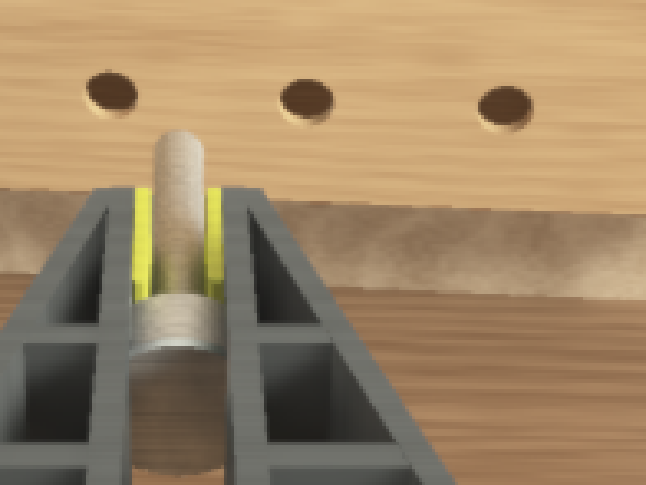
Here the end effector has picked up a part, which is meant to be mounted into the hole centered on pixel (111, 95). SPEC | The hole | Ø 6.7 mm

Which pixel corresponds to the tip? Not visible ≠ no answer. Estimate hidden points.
(177, 149)

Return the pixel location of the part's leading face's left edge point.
(157, 146)

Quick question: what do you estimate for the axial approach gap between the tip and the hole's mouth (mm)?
13.2

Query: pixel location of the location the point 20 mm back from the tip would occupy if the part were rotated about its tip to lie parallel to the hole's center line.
(163, 255)

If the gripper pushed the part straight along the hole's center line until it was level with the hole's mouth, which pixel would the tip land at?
(185, 90)

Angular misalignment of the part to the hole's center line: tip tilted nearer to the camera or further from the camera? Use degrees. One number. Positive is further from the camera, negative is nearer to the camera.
1.3

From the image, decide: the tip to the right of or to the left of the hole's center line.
right

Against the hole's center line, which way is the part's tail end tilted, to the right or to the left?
right

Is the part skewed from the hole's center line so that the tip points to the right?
no

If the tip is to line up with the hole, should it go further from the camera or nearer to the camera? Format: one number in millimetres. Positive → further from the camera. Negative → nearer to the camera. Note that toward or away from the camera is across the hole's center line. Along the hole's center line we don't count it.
2.6

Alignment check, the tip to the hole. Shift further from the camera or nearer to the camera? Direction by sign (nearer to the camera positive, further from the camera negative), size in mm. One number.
-2.6

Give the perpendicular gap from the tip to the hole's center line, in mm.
9.1
